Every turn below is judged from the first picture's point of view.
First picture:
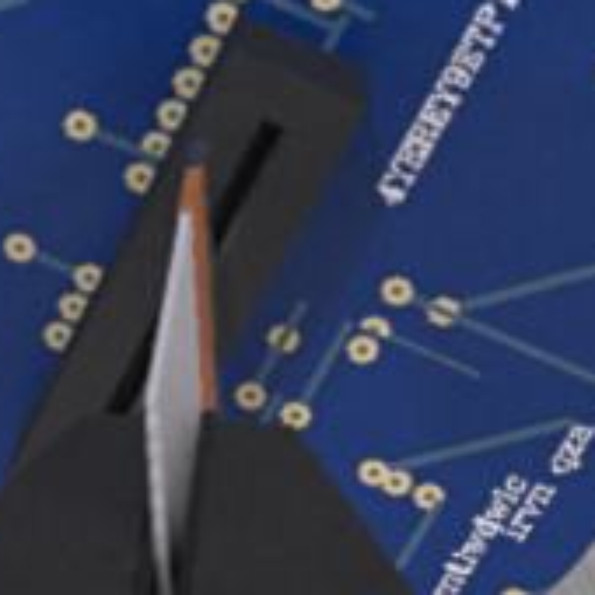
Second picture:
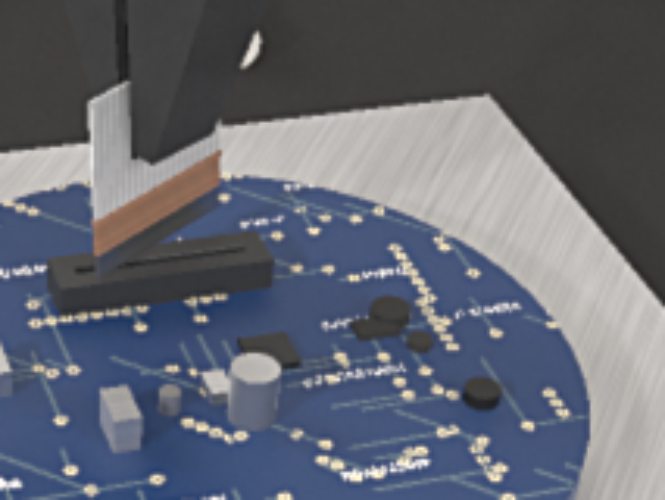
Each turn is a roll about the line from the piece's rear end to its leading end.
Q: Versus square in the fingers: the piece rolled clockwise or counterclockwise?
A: counterclockwise

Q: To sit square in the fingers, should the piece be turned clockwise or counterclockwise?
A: clockwise

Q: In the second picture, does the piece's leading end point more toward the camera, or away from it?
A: away
